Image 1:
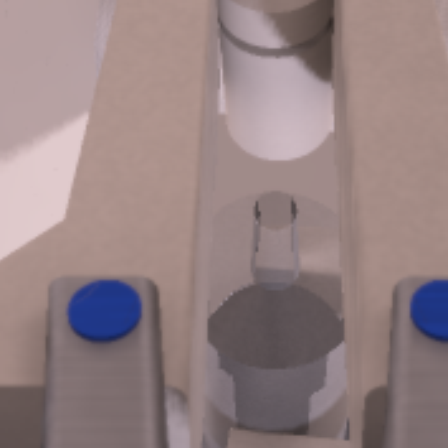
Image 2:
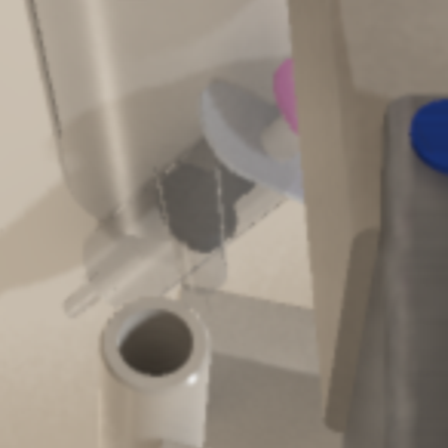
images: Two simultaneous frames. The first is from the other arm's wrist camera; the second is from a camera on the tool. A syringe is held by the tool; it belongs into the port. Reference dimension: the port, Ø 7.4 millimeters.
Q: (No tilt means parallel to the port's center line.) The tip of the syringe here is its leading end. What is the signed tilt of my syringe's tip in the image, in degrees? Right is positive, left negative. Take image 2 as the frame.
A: 8.3°
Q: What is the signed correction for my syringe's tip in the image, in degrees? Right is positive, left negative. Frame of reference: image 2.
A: -8.3°
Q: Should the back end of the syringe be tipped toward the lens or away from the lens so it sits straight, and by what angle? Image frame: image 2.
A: Toward the lens, 2.0°
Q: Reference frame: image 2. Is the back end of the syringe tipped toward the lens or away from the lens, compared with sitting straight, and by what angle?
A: Away from the lens, 2.0°
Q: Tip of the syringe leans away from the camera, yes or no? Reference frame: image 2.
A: No
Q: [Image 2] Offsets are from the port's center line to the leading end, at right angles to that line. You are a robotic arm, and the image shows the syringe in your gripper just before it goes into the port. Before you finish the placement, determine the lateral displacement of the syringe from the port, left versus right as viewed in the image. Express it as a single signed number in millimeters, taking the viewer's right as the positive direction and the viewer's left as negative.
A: +4.2 mm
